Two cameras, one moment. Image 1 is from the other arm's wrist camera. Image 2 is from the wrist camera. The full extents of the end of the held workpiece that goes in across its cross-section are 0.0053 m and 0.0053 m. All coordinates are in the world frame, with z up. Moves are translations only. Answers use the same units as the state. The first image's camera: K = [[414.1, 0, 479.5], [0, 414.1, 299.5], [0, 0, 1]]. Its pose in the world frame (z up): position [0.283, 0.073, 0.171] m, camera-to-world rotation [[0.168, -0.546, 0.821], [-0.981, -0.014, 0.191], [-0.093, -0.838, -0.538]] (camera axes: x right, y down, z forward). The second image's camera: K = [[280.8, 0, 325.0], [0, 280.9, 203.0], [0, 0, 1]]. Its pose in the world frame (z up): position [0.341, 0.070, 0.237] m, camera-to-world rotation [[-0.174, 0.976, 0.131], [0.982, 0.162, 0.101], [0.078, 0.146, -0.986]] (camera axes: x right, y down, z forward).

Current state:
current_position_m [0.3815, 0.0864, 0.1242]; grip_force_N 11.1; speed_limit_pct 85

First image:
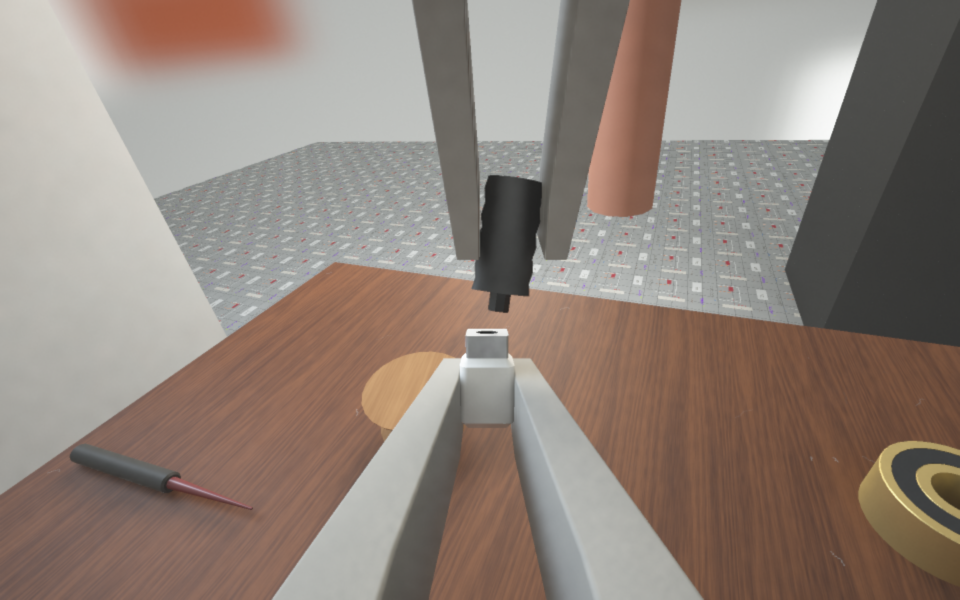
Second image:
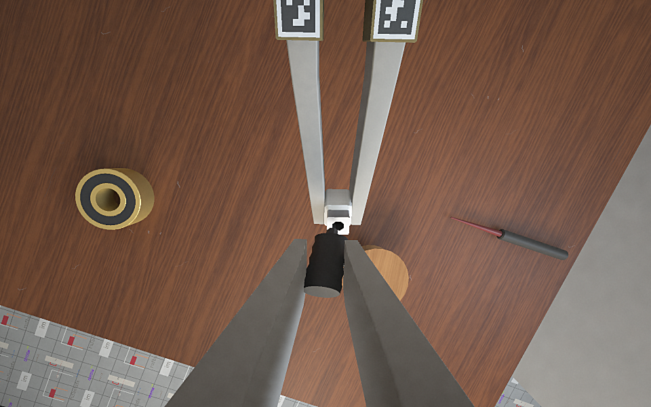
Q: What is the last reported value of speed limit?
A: 85%
